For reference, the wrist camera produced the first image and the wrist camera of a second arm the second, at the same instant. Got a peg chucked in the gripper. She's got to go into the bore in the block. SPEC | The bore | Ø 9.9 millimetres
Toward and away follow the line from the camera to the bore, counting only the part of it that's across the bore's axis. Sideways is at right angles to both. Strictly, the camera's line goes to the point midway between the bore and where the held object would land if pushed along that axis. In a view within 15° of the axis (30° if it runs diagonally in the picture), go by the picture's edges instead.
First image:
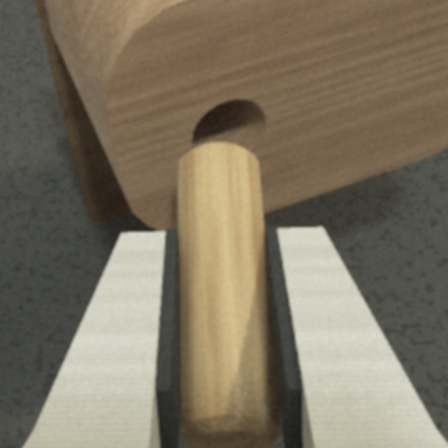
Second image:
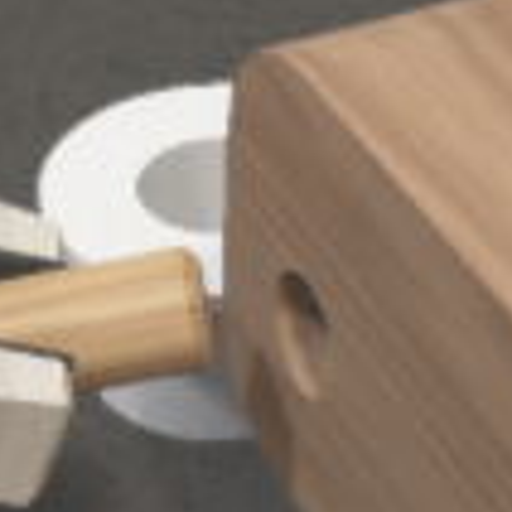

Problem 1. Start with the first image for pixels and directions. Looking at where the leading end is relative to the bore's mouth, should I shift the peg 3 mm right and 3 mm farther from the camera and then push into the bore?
Not yet. Swing the peg's back end 23° right and 4° closer to the camera, pivoting on its leading end. Then make that move, and push it straight in.
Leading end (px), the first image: [217, 160]
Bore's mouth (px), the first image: [229, 131]
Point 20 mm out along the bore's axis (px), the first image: [302, 245]
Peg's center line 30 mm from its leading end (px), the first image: [229, 425]
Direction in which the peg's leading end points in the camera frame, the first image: [0.03, -0.76, 0.65]
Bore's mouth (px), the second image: [303, 334]
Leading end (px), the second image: [206, 305]
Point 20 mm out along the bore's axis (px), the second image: [52, 405]
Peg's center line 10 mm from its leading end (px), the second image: [74, 331]
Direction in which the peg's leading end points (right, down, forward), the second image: [0.96, -0.16, -0.21]
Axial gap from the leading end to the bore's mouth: 6 mm
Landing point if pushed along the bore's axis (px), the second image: [282, 284]
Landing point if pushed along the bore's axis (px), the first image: [198, 129]
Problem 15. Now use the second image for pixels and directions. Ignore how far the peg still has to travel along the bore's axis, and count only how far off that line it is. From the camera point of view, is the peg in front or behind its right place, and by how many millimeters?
Behind, 2 mm
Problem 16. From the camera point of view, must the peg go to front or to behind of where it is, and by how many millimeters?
To front, 2 mm
